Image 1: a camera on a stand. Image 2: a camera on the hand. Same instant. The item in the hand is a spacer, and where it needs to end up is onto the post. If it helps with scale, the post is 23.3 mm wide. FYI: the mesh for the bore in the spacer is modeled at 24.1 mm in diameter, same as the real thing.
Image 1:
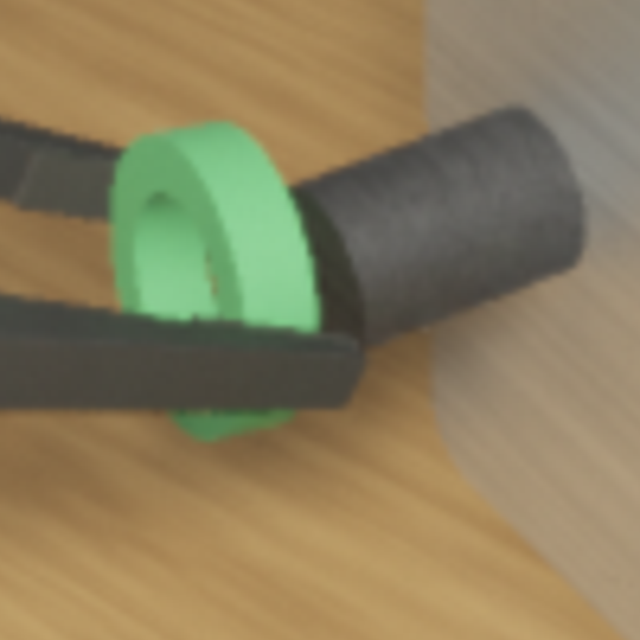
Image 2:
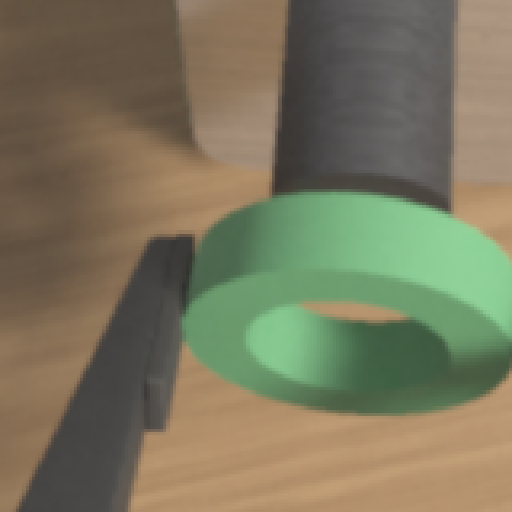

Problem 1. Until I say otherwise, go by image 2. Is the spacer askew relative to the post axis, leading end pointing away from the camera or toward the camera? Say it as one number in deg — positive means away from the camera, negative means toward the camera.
7.5
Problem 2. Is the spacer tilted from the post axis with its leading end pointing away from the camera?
yes
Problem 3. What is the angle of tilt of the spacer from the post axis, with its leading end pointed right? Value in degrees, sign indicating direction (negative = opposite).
3.3
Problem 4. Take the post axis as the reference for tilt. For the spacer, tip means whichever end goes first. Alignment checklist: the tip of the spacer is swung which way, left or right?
right
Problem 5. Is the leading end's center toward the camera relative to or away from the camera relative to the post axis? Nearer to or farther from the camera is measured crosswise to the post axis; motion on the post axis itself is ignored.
toward
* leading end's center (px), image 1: [246, 273]
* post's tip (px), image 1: [317, 271]
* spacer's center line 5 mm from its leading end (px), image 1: [210, 281]
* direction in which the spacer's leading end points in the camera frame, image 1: [0.85, -0.22, 0.47]
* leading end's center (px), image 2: [357, 275]
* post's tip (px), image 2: [361, 210]
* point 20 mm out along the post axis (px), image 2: [352, 364]
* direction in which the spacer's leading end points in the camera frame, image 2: [0.07, -0.81, 0.58]
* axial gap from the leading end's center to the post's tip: 10.2 mm
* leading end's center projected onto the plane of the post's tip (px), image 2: [361, 198]
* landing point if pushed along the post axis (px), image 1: [316, 247]
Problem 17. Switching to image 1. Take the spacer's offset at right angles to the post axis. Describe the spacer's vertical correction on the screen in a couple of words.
Move it down
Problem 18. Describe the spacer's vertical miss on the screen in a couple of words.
Too far up
